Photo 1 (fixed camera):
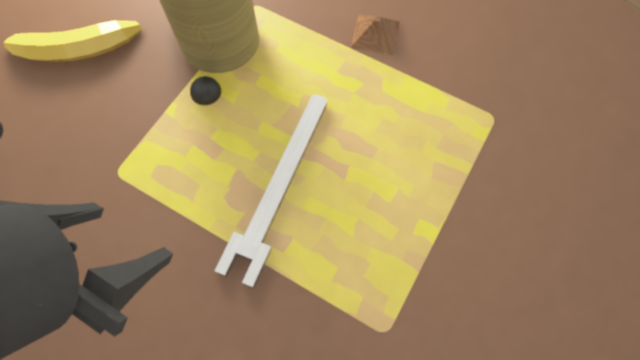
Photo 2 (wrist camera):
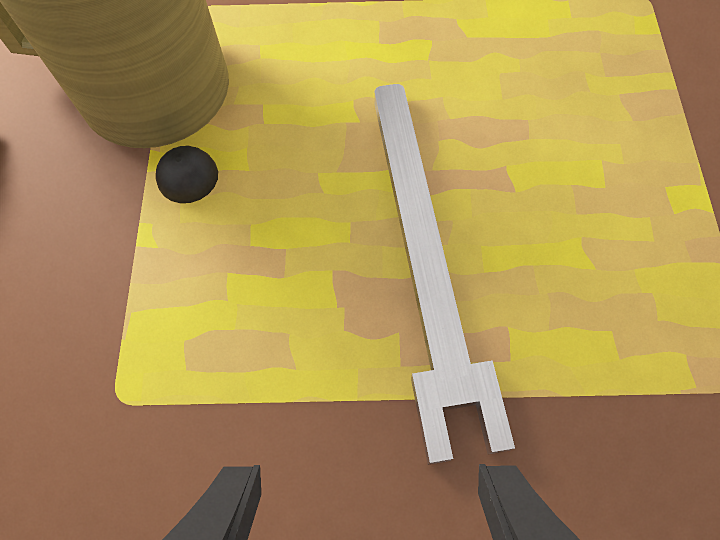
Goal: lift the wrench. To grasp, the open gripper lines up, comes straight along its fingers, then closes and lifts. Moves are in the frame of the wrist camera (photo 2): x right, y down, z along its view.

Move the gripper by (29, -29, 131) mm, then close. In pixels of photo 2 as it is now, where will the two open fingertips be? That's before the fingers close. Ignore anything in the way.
(377, 305) and (481, 304)

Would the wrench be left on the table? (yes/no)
no

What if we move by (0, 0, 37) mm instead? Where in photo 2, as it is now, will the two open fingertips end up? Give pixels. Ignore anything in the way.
(285, 430) and (452, 429)

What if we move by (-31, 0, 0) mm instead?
(115, 479) and (331, 478)
